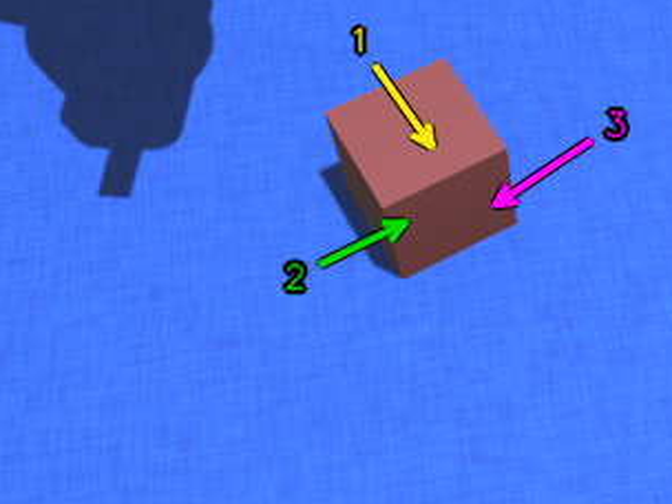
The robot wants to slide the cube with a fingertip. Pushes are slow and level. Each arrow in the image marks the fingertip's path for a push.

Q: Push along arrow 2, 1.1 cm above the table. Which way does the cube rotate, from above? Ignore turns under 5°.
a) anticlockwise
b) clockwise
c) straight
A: a
